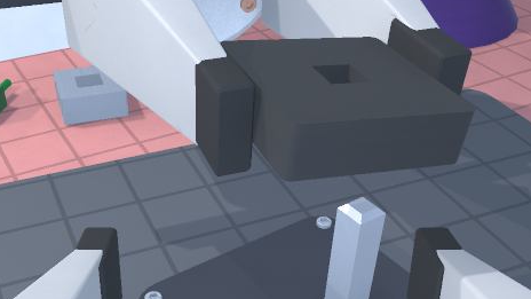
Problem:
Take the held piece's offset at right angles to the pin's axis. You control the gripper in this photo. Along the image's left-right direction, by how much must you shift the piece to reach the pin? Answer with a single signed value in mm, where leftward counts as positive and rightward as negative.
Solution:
-9 mm
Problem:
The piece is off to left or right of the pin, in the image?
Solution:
Left
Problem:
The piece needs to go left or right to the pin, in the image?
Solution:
Right
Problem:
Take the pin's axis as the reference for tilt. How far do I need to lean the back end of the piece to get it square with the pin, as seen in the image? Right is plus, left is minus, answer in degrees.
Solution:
-5°
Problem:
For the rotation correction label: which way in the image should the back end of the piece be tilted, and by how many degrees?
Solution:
Left, 5°
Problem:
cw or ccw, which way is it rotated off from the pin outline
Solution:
cw
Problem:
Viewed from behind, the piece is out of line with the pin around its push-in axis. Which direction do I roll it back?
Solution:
Counterclockwise
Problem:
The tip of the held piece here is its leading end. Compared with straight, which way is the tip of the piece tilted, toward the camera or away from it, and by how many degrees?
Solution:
Toward the camera, 4°
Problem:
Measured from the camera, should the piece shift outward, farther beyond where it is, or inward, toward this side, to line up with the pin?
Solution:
Outward
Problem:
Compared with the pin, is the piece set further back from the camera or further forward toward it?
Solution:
Further forward
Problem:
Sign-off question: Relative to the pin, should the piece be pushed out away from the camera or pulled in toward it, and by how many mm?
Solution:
Out away from the camera, 10 mm
